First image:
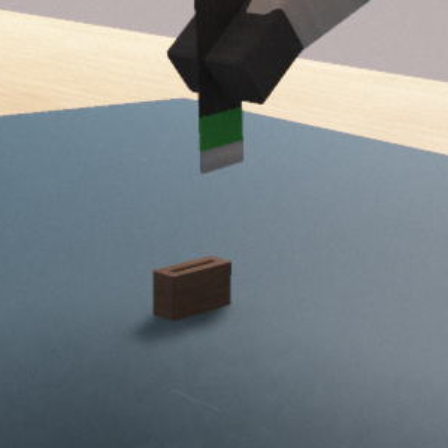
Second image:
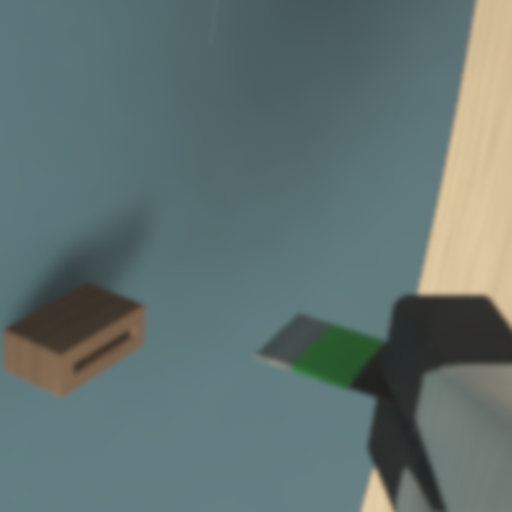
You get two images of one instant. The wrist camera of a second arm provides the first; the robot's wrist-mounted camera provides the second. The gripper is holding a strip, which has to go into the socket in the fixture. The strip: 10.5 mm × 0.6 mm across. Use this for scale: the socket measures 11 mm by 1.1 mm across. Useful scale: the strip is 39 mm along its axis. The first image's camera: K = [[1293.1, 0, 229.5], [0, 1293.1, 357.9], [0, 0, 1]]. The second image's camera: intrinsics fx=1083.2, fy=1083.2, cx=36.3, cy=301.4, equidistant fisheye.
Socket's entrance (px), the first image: (192, 265)
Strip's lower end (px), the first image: (222, 167)
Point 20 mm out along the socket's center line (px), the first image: (193, 161)
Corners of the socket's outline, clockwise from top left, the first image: (169, 270), (211, 260), (215, 261), (173, 271)
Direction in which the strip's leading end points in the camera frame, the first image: [0.03, 0.91, 0.40]
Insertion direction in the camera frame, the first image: [-0.02, 0.94, 0.34]
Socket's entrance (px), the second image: (105, 350)
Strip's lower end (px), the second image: (277, 335)
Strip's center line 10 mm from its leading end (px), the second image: (366, 364)
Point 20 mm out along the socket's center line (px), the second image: (253, 414)
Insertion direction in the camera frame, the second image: [-0.75, -0.32, 0.58]
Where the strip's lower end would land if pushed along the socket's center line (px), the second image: (118, 273)
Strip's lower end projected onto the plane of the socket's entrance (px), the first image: (220, 277)

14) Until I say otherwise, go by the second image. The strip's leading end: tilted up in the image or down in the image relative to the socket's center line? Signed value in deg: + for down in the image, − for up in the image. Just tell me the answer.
3.3

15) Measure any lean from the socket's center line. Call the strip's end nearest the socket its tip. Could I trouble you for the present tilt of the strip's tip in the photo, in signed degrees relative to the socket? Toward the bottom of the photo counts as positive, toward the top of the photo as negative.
+3.3°

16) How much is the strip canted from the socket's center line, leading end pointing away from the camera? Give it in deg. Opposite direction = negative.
-3.5

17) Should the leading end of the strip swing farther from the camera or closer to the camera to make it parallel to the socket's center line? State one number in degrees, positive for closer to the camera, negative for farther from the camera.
-3.5

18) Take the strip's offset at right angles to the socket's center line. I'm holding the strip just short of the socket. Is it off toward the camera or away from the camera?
It's off toward the camera.

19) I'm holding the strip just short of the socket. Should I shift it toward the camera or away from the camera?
I should shift it away from the camera.
